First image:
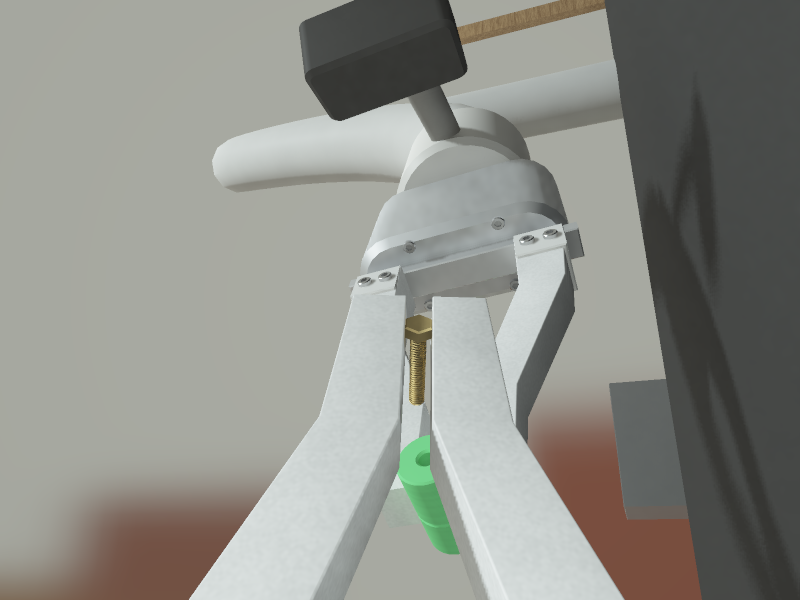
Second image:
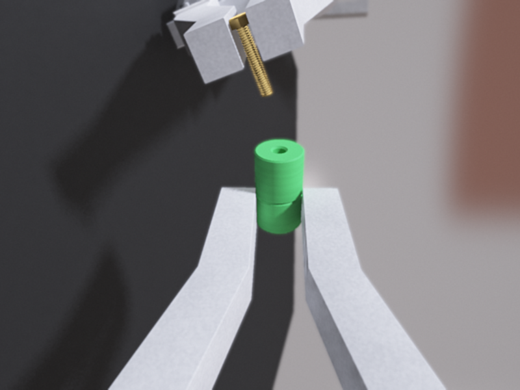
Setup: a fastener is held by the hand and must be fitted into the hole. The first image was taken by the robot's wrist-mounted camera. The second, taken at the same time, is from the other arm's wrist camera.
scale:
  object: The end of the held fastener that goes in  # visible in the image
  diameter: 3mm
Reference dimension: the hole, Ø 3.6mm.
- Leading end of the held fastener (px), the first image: [416, 400]
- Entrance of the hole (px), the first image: [426, 457]
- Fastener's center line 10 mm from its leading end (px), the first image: [417, 361]
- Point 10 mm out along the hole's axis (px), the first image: [410, 423]
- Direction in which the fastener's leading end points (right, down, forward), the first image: [0.00, 0.80, 0.60]
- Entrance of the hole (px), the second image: [279, 149]
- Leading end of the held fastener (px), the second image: [267, 94]
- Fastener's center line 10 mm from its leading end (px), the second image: [252, 55]
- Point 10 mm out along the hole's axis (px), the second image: [279, 114]
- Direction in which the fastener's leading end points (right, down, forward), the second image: [0.35, 0.82, 0.45]
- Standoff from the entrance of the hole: 15.3 mm
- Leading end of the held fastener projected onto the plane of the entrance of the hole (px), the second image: [267, 150]
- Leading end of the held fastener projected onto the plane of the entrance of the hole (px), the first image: [440, 454]

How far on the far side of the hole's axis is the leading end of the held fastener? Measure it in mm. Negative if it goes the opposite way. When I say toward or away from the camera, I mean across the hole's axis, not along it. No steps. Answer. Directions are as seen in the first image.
-0.9

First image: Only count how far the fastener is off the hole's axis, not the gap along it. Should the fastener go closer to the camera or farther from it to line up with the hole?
Farther

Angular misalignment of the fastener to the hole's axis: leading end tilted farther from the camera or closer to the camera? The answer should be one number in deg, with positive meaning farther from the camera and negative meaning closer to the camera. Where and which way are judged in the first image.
10.2

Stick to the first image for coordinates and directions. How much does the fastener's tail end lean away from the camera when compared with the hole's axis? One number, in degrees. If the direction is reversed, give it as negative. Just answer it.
-10.2
